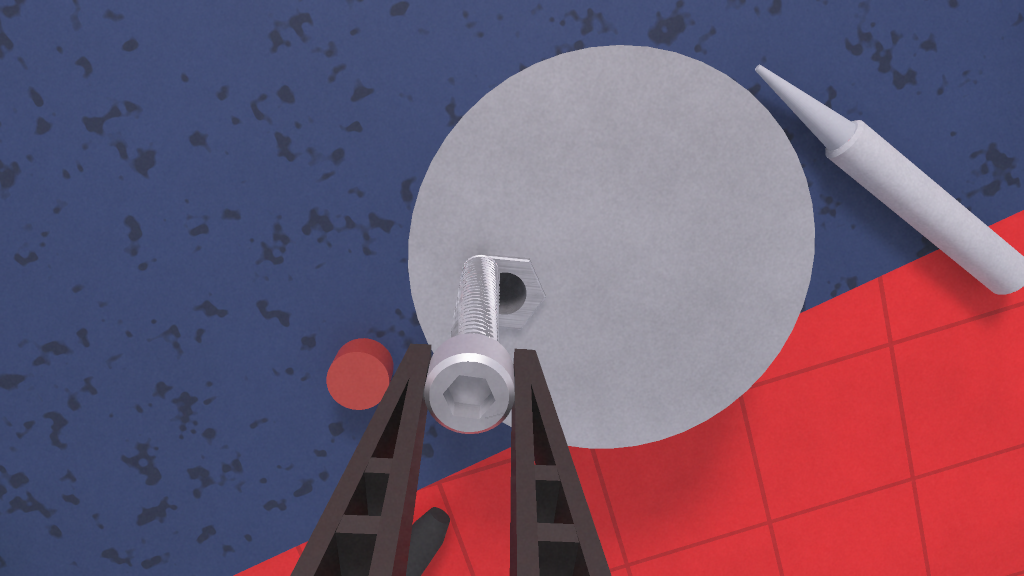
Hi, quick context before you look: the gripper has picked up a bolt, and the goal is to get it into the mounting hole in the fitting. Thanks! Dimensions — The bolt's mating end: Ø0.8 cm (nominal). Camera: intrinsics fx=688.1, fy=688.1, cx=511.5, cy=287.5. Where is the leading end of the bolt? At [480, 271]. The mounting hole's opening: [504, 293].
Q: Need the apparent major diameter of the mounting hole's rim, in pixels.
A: 43

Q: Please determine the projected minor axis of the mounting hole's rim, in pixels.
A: 42

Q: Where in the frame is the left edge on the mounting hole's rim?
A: [483, 294]

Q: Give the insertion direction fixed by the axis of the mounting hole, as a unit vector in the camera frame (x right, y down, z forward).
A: [-0.06, -0.25, 0.97]

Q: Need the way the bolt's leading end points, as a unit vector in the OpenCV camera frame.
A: [-0.01, -0.33, 0.94]

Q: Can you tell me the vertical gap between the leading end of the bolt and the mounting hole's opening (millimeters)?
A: 2.4

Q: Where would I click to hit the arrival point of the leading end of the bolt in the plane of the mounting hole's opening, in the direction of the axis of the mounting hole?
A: [480, 269]

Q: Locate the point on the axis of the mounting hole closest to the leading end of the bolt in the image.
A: [505, 296]

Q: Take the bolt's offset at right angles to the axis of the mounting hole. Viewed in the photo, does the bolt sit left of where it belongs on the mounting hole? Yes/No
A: Yes

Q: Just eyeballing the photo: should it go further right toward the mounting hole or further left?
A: It should go further right.

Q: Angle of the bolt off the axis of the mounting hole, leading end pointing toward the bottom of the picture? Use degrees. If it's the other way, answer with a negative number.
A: -5

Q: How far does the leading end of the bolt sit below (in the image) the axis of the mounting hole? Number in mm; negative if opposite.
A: -5.5

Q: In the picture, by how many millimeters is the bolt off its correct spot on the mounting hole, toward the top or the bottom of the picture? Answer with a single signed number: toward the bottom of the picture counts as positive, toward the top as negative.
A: -5.5 mm

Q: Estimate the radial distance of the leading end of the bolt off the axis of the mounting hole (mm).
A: 7.6
